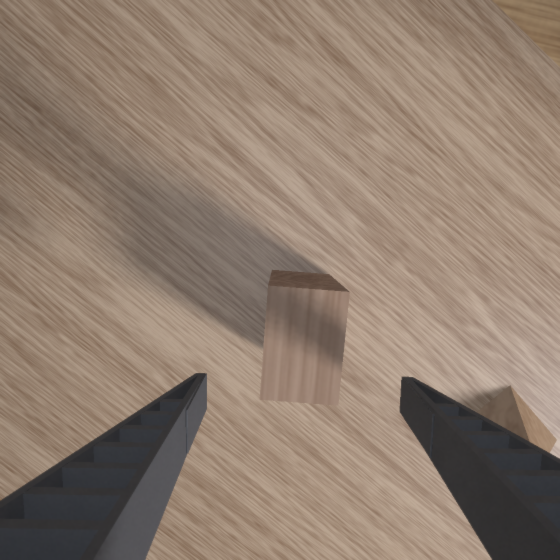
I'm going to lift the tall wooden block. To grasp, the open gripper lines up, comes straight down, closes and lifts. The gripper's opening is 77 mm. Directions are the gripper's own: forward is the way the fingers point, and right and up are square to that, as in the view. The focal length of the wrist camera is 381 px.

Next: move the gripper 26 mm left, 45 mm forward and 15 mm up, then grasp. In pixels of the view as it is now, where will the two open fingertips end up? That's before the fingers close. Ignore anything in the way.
(172, 325) and (323, 327)

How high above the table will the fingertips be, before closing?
36 mm

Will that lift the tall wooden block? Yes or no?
No
